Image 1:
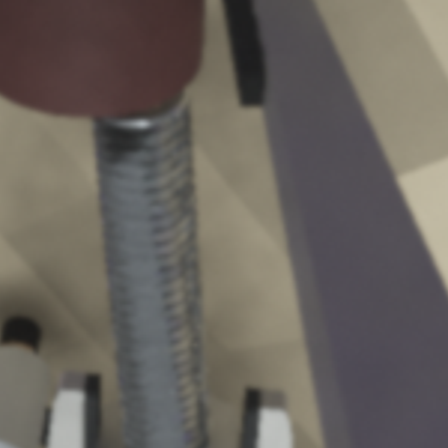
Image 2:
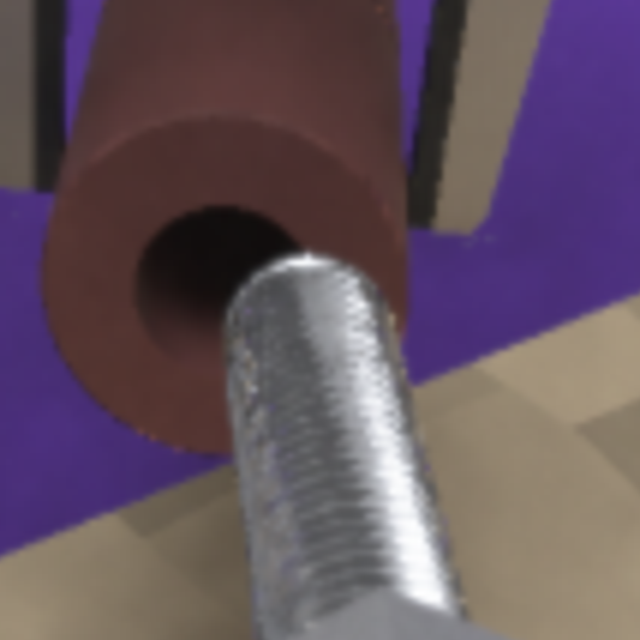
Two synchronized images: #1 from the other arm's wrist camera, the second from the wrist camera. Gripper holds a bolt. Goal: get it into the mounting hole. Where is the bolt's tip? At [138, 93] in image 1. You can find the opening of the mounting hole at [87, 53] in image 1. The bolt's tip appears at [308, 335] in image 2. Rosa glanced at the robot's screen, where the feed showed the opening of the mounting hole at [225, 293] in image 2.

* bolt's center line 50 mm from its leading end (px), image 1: [165, 415]
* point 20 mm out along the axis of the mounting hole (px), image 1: [87, 193]
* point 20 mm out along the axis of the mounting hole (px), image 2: [211, 430]
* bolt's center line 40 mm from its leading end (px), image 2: [362, 632]
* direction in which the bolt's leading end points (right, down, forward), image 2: [-0.11, -0.59, 0.80]
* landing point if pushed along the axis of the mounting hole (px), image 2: [309, 300]
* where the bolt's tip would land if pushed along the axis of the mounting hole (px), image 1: [139, 53]
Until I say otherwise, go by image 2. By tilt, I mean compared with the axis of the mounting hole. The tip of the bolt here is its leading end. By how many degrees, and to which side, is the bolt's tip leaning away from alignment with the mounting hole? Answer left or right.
5 degrees, left
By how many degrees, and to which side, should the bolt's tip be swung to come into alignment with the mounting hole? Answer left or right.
5 degrees, right
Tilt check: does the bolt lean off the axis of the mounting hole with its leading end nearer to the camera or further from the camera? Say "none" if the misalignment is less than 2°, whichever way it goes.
further
